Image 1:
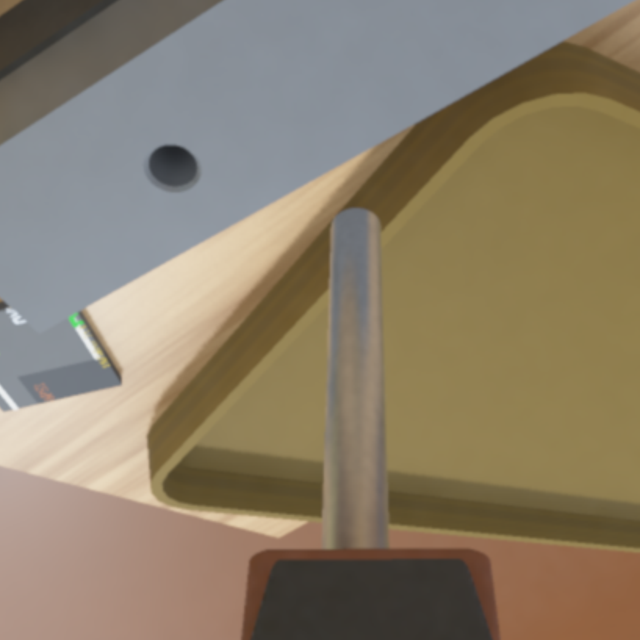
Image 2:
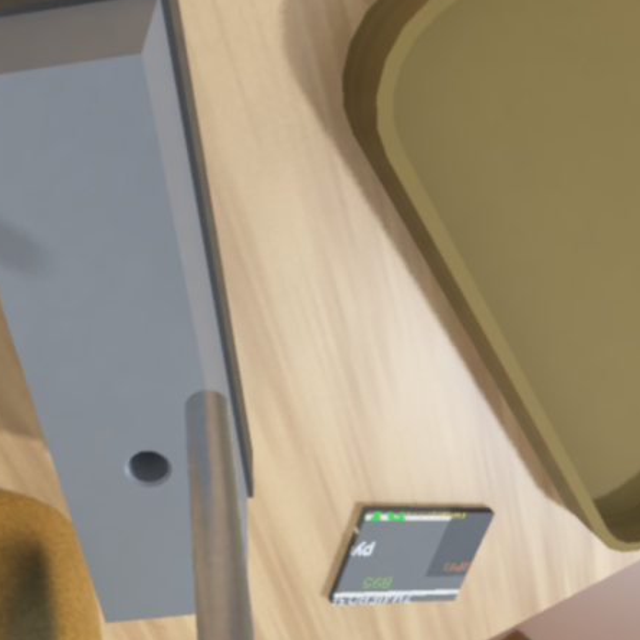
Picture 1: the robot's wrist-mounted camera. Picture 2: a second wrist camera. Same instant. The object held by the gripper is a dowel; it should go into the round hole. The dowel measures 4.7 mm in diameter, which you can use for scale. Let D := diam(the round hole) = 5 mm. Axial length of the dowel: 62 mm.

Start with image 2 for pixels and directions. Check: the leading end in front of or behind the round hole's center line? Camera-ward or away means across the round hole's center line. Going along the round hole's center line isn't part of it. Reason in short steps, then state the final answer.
Image 2: leading end at x=206, y=407, round hole at x=148, y=468
Image 1: leading end at x=356, y=227, round hole at x=172, y=168
Let g be the gap along the axis, d the offset away from image 2's camera, and s the offset to the right in image 2
s ≈ 6.0 mm
In image 2 it looks -7.0 mm out along the axis: 0.63 g + 0.77 d - 0.03 s = -7.0
In image 1 it looks 17.8 mm across the axis (right is positive): -0.8 d + 0.6 s = 17.8
Solving: g = 10.9 mm, d = -17.8 mm
So: in front
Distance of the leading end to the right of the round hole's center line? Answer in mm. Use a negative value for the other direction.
6.0
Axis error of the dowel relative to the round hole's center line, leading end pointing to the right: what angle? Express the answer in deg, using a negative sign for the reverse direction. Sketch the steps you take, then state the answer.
Leading end at x=206, y=407
20 mm back along its center line: x=218, y=547
If it were straight, that would be at x=200, y=540
The difference has a component of 18.2 px to the right
At about 11.39 px/mm, that's 18.2 / 11.39 = 1.6 mm
Its back end leans asin(1.6 / 20) = 5° that way, so its leading end points to the left
So: -5
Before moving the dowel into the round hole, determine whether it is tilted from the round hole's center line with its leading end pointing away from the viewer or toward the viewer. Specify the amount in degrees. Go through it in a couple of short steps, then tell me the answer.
If it were straight, the dowel would be seen about 35° from end-on
It's seen about 38° from end-on
Its back end leans 38 - 35 = 3° away from the viewer, so its leading end points toward the viewer
So: toward, 3°
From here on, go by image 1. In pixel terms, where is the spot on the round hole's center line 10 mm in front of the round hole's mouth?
x=158, y=222
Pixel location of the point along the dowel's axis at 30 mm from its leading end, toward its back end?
x=355, y=489
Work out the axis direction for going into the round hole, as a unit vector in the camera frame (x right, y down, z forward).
[0.00, -0.60, 0.80]
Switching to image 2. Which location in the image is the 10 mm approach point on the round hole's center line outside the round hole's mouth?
x=141, y=523
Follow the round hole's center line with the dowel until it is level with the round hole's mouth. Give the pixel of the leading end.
x=209, y=352
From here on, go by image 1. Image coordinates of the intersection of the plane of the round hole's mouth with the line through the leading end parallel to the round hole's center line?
x=355, y=168
